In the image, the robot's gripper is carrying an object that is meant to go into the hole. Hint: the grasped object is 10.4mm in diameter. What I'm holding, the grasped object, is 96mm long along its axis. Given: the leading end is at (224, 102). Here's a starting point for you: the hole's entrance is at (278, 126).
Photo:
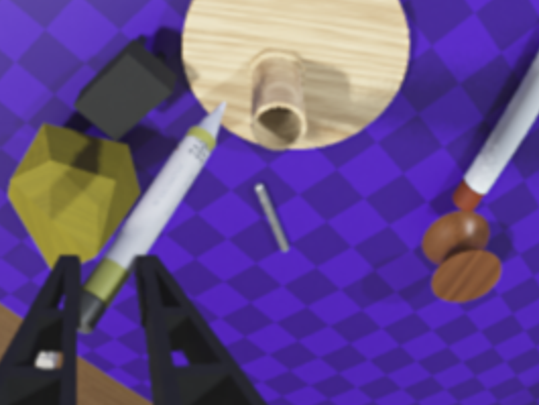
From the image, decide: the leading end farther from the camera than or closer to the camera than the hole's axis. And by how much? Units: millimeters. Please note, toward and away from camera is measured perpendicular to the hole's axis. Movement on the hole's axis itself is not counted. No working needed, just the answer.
closer, 13.3 mm

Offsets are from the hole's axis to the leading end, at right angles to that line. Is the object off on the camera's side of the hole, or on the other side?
the camera's side

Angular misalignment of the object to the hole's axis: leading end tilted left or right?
right

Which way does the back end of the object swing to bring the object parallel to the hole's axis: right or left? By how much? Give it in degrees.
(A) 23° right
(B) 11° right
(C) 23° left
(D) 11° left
A

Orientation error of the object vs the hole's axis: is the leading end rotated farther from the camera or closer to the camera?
closer

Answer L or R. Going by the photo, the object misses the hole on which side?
L
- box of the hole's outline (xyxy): [254, 106, 302, 146]
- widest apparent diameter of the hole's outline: 48 px
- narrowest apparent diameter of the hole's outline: 40 px
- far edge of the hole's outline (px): (277, 146)
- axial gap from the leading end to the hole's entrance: 5.2 mm
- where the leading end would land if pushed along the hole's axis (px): (225, 95)
